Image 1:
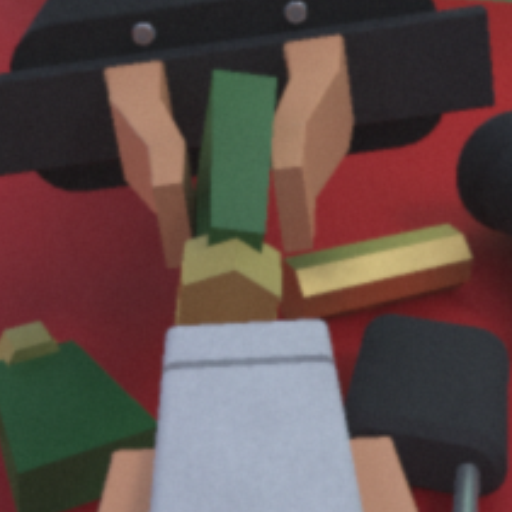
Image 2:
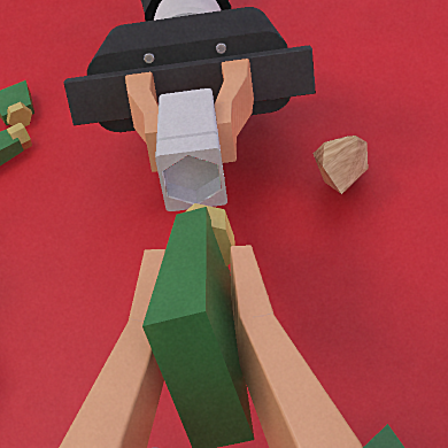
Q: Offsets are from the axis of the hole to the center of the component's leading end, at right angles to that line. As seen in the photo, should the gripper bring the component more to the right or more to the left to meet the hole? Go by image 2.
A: It should bring it more to the left.
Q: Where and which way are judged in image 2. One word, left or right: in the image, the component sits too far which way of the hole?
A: right
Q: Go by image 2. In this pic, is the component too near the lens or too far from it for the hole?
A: Too near
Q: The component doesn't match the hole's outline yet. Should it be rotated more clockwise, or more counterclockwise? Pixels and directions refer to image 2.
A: It should be rotated more clockwise.
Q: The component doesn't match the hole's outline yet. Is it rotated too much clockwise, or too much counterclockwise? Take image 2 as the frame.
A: It's rotated too much counterclockwise.
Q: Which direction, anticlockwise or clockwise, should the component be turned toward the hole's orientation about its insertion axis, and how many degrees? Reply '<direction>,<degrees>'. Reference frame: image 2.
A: clockwise,11
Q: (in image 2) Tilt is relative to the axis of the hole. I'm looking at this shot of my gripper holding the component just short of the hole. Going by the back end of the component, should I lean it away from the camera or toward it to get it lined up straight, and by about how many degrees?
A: Away from the camera, 12°
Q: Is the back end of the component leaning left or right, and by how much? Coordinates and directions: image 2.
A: Left, 4°
